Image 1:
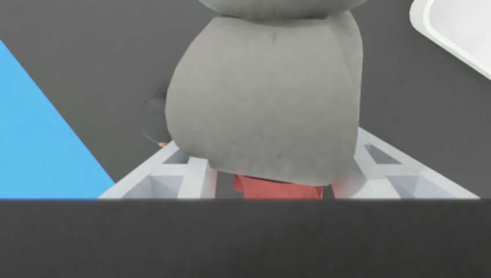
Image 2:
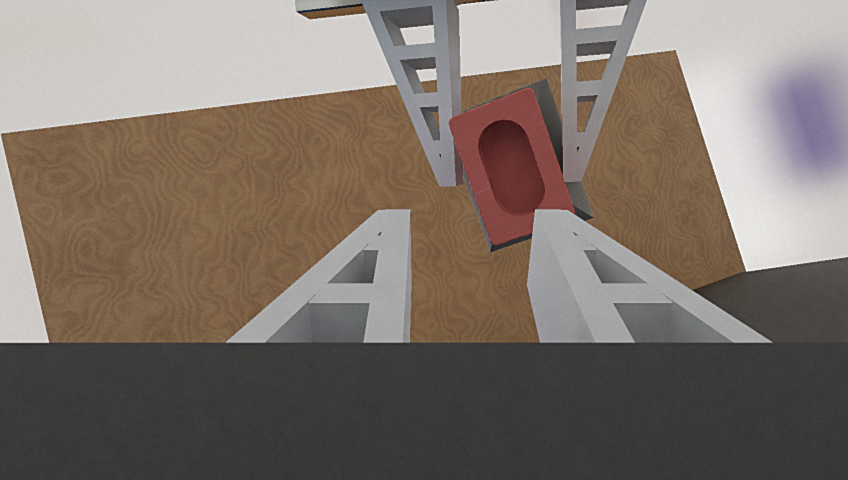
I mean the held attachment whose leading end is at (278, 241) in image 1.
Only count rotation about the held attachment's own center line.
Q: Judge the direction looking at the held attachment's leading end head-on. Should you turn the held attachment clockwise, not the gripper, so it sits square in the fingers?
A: Yes
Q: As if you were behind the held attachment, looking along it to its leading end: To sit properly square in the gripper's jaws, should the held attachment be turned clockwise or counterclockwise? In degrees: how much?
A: 18 degrees counterclockwise
